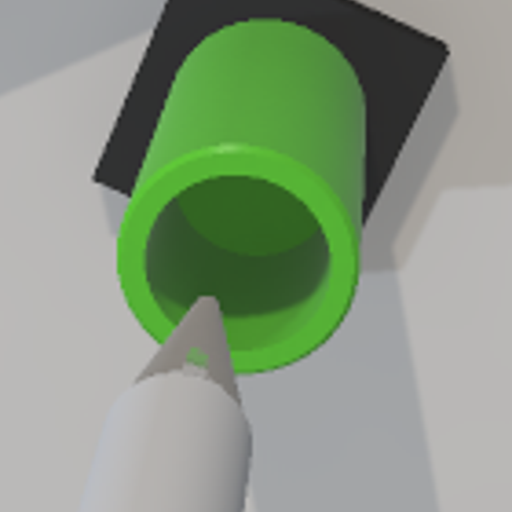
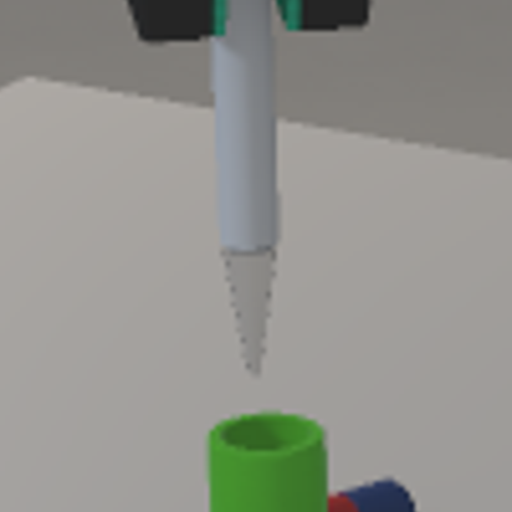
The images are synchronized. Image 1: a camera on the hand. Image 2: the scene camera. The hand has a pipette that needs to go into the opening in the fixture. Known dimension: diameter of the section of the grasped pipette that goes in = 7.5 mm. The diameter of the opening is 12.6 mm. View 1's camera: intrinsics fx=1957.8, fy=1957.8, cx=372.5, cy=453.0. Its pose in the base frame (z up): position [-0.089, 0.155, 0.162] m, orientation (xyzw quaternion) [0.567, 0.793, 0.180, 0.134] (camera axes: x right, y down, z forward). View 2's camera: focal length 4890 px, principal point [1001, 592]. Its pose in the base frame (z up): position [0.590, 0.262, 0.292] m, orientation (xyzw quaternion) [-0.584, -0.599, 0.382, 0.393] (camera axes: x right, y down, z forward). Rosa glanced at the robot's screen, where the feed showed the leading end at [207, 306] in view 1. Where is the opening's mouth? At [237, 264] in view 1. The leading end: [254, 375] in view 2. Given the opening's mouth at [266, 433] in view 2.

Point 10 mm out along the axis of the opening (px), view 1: [226, 320]
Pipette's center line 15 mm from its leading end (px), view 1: [185, 405]
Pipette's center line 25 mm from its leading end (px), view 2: [248, 204]
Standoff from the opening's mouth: 8.6 mm
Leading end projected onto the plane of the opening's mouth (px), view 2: [256, 433]
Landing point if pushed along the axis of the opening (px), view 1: [218, 259]
